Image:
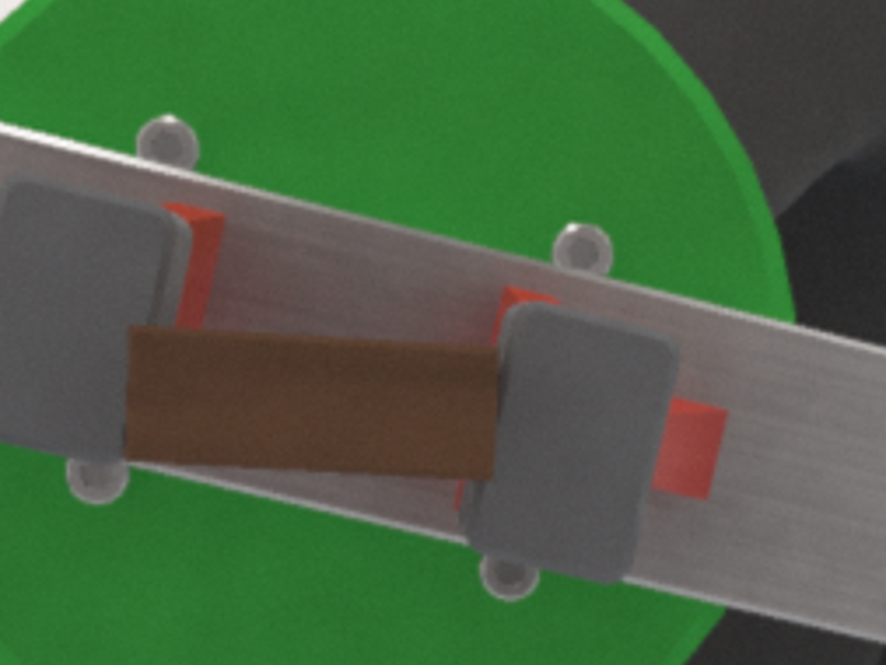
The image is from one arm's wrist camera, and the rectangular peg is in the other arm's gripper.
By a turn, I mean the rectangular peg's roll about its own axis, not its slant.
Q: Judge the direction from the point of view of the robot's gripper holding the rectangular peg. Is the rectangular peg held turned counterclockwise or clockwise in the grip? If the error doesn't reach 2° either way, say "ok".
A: clockwise
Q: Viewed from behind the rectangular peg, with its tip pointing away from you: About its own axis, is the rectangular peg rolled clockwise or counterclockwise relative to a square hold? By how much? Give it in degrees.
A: clockwise, 10.5°
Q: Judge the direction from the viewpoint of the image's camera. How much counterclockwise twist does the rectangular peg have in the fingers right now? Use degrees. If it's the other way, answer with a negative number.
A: +10.5
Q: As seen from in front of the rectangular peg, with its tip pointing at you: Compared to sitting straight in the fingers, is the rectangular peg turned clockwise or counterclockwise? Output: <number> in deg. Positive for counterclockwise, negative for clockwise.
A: +10.5
